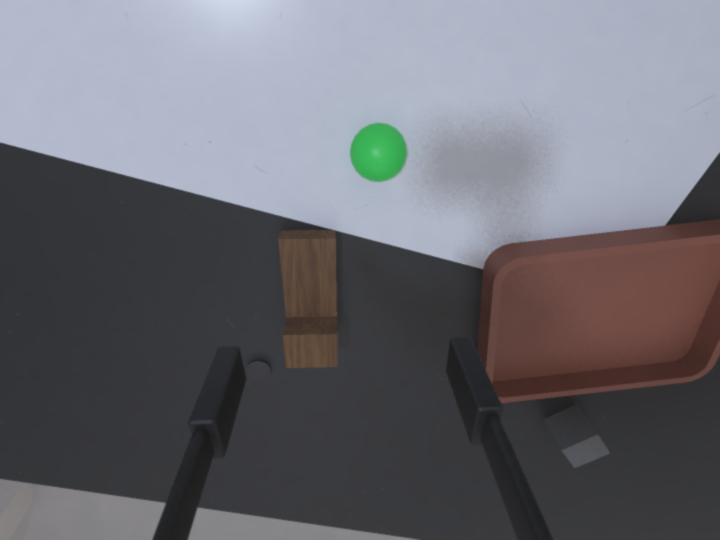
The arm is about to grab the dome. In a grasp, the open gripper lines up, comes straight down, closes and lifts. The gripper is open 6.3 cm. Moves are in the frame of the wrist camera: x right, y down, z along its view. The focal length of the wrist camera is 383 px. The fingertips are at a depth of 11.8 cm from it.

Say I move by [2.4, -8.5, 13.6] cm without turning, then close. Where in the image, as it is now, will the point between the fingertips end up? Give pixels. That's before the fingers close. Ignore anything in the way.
[389, 183]

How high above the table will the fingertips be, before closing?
1.0 cm

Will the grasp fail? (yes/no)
yes

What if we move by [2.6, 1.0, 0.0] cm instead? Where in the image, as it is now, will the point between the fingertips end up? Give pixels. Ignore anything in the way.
[431, 389]
